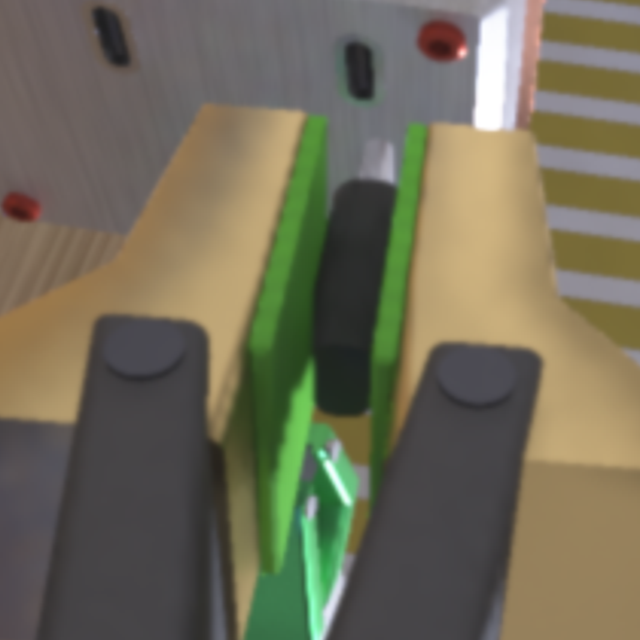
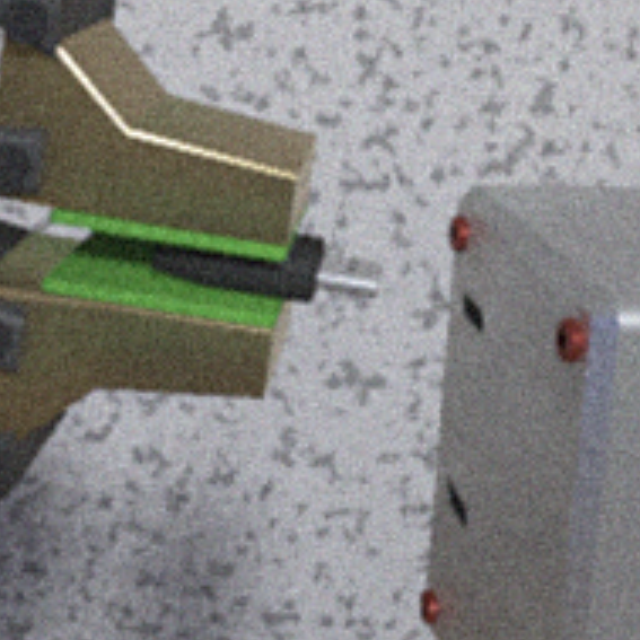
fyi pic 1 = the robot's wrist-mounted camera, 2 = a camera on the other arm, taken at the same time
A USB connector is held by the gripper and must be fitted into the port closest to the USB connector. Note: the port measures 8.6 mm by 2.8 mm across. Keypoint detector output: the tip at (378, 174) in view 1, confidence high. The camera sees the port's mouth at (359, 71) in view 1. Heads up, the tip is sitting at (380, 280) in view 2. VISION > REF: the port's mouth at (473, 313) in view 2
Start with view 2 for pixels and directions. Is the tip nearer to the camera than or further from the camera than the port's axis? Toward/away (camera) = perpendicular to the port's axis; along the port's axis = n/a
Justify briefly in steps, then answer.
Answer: View 2: tip at (380, 280), port at (473, 313)
View 1: tip at (378, 174), port at (359, 71)
Let g be the gap along the axis, d the offset away from view 2's camera, and s the offset downward in view 2
s ≈ -3.9 mm
In view 2 it looks 10.5 mm out along the axis: 0.96 g + 0.29 d = 10.5
In view 1 it looks 8.4 mm out along the axis: 0.78 g - 0.55 d + 0.31 s = 8.4
Solving: g = 11.4 mm, d = -1.4 mm
Answer: Nearer

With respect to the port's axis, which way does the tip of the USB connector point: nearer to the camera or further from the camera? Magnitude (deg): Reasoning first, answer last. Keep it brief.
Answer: If it were straight, the USB connector would be seen about 76° from end-on
It's seen about 91° from end-on
Its rear end leans 91 - 76 = 15° further from the camera, so its tip points nearer to the camera
Answer: Nearer, 15 degrees

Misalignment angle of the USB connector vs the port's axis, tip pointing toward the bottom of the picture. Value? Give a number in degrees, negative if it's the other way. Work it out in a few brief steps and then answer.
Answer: Tip at (380, 280)
20 mm back along its center line: (205, 251)
If it were straight, that would be at (203, 281)
The difference has a component of 30.5 px toward the top of the picture
At about 8.98 px/mm, that's 30.5 / 8.98 = 3.4 mm
Its rear end leans asin(3.4 / 20) = 10° that way, so its tip points toward the bottom of the picture
Answer: 10
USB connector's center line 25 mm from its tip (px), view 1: (342, 380)
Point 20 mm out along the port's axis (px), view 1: (312, 247)
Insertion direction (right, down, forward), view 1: [0.15, -0.80, 0.58]
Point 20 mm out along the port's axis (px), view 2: (303, 315)
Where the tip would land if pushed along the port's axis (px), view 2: (476, 279)
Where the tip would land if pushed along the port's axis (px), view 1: (402, 77)

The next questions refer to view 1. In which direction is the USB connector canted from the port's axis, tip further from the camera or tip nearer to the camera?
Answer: Further

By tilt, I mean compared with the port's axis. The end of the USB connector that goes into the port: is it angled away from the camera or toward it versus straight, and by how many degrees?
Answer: Away from the camera, 17°

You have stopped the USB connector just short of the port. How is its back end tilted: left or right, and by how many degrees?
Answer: Right, 2°

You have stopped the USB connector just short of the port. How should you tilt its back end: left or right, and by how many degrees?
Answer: Left, 2°
